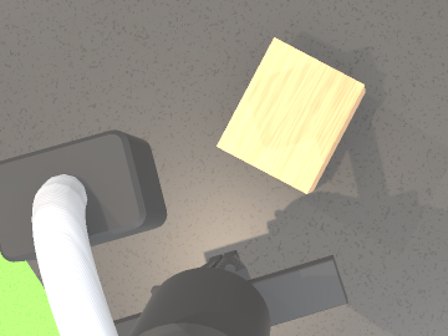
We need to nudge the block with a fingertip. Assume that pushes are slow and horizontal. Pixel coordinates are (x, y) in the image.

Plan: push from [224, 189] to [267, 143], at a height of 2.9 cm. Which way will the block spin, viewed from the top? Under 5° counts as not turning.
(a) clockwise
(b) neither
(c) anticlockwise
b
